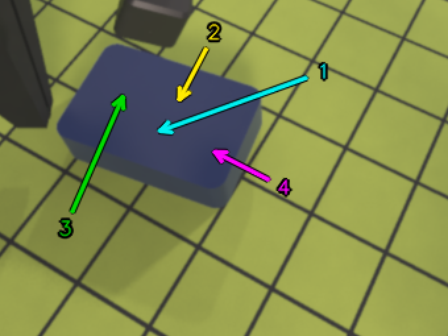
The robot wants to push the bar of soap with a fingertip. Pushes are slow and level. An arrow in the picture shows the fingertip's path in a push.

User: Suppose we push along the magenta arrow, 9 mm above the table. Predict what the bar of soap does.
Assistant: It slides along with almost no turn.
